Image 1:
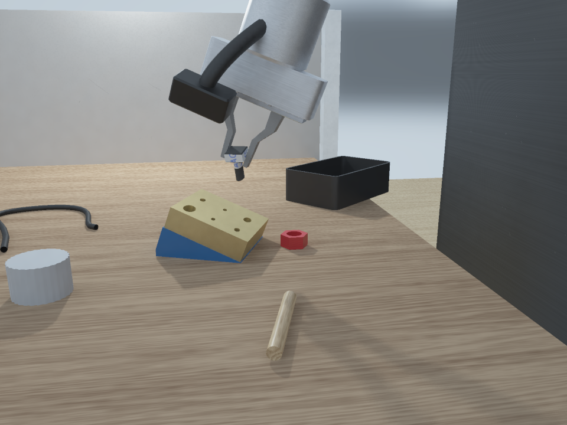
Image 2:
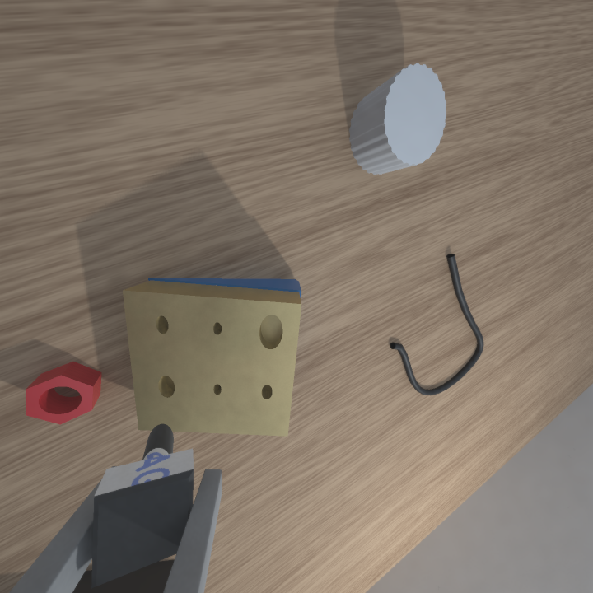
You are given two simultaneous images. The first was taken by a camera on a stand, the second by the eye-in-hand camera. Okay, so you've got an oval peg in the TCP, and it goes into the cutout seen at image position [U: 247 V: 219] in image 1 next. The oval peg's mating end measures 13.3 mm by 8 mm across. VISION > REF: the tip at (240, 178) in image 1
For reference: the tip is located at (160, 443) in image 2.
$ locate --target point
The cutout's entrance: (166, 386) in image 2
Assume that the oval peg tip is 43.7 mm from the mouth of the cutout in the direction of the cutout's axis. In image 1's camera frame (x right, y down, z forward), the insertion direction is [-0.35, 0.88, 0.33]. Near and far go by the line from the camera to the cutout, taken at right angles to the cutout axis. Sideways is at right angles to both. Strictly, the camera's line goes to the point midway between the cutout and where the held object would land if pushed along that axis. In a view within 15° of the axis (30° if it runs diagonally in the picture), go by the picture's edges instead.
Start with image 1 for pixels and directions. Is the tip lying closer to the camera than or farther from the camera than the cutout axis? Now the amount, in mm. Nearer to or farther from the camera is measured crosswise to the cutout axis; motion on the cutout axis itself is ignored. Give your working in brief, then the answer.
Image 1: tip at (240, 178), cutout at (247, 219)
Image 2: tip at (160, 443), cutout at (166, 386)
Let g be the gap along the axis, d the offset away from image 1's camera, and s the offset to the right in image 1
s ≈ -21.8 mm
In image 1 it looks 37.7 mm out along the axis: 0.93 g + 0.37 d + 0.01 s = 37.7
In image 2 it looks 10.0 mm across the axis (right is positive): 0.71 d - 0.71 s = 10.0
Solving: g = 43.8 mm, d = -7.7 mm
So: 7.7 mm closer
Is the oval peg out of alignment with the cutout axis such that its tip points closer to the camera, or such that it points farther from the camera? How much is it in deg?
13° farther
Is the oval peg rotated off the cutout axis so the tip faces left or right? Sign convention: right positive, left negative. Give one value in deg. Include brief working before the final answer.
Tip at (240, 178)
30 mm back along its center line: (236, 151)
If it were straight, that would be at (250, 151)
The difference has a component of 12.7 px left
At about 1.01 px/mm, that's 12.7 / 1.01 = 12.6 mm
Its back end leans asin(12.6 / 30) = 25° that way, so its tip points right
So: +25
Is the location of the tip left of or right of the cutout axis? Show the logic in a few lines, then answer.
Tip at (240, 178), cutout at (247, 219)
Gap along the axis ≈ 43.7 mm
Pushed straight in, it lands at (227, 215)
Its miss has a component of 20.6 px left
Scale that way ≈ 0.94 px/mm
Offset = 20.6 / 0.94 = 21.9 mm
So: left
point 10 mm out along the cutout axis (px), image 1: (250, 211)
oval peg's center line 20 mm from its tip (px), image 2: (153, 487)
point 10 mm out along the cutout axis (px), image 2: (156, 399)
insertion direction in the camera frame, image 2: [-0.04, -0.27, 0.96]
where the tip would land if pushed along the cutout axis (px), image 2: (204, 369)
